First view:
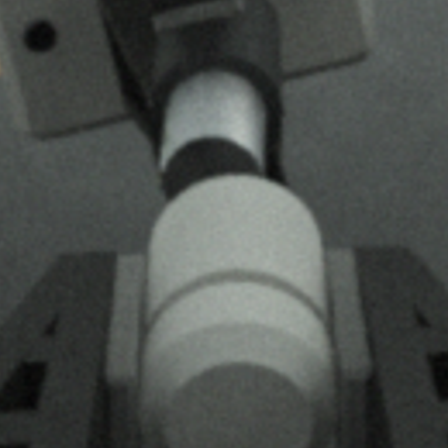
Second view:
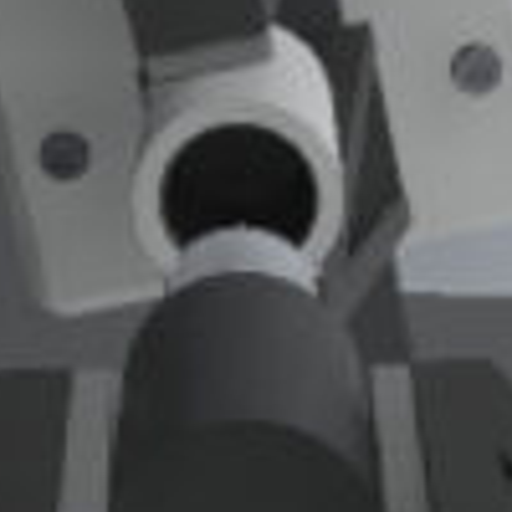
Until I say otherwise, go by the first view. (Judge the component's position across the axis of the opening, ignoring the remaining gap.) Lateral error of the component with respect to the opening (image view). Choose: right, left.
Left
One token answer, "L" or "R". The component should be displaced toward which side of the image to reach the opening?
R
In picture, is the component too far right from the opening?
No
